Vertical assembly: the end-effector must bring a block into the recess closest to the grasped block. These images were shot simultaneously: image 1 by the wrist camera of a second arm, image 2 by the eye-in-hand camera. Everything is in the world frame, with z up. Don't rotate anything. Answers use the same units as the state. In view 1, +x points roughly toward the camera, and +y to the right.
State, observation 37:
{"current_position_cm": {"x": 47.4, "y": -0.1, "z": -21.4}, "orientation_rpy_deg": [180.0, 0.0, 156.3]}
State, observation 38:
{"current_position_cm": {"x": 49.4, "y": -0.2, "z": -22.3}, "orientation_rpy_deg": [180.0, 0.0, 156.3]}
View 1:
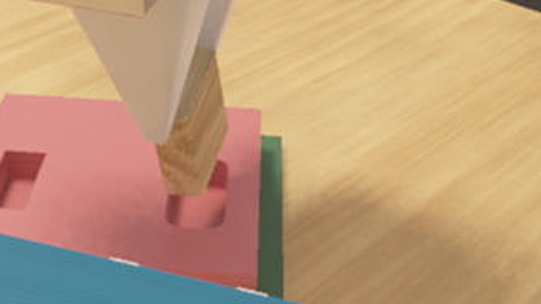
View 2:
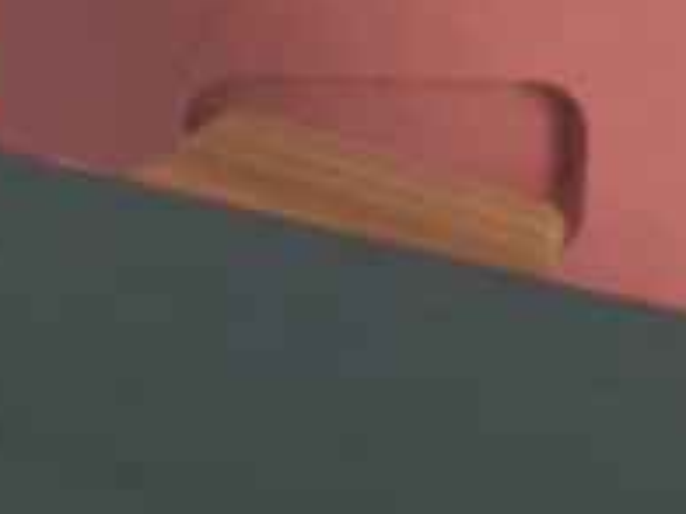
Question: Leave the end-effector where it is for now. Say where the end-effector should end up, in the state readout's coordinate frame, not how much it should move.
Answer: {"x": 49.4, "y": -0.2, "z": -22.3}
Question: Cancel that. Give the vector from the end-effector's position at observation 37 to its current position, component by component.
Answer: {"x": 2.0, "y": -0.1, "z": -0.9}
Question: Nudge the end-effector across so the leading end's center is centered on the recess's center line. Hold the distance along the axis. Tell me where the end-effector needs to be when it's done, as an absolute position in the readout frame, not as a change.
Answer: {"x": 49.3, "y": -0.2, "z": -22.3}
